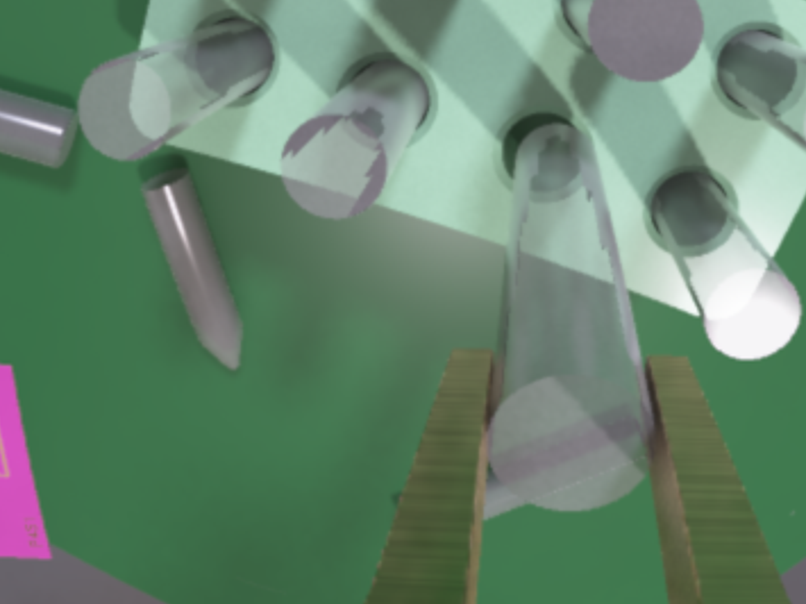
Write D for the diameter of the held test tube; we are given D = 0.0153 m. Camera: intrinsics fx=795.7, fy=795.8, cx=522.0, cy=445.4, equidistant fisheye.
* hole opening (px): (543, 155)
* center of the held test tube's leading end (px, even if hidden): (556, 161)
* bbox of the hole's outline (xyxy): [501, 114, 586, 194]
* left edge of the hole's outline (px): (501, 155)
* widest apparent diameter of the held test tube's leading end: 74 px
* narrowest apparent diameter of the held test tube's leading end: 69 px
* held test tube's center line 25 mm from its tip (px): (559, 205)
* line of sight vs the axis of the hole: 14°
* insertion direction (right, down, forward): [-0.01, -0.58, 0.82]
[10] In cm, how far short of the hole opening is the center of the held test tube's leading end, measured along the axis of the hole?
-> Can't tell exactly when looking along the axis: roughly 0.00 to 1.50 cm. A look from the side would settle it.
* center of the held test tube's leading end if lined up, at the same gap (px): (545, 166)
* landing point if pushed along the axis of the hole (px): (554, 150)
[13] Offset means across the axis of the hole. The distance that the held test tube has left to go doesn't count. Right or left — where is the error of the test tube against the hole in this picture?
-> Right
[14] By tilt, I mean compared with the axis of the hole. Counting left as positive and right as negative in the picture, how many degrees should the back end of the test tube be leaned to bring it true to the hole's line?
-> -2°
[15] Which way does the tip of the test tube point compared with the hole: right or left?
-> Right
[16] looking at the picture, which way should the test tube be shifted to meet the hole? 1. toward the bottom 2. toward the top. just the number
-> 1
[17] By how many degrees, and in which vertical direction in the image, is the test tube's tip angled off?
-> 2° up
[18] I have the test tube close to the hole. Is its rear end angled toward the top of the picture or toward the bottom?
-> Bottom
